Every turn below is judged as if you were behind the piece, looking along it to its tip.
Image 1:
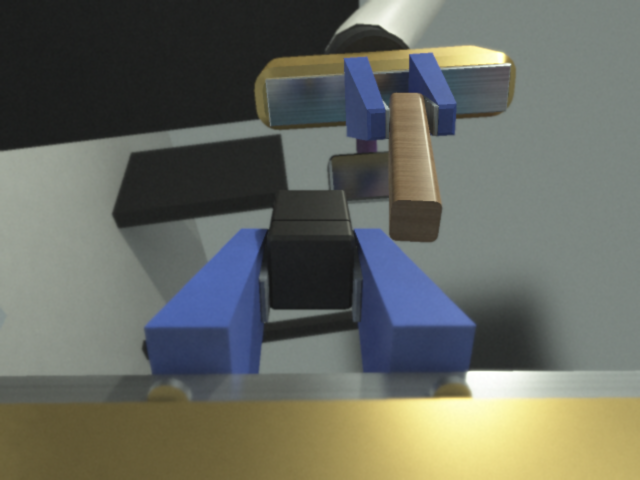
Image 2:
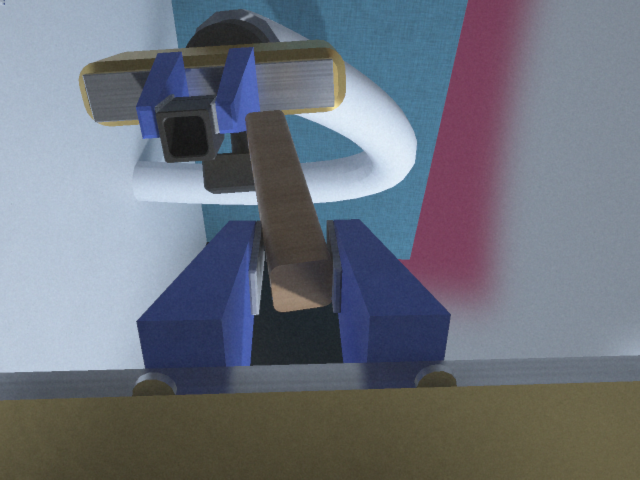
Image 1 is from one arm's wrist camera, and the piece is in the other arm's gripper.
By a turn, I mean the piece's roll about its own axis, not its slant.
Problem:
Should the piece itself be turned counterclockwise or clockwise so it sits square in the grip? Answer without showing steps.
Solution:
clockwise
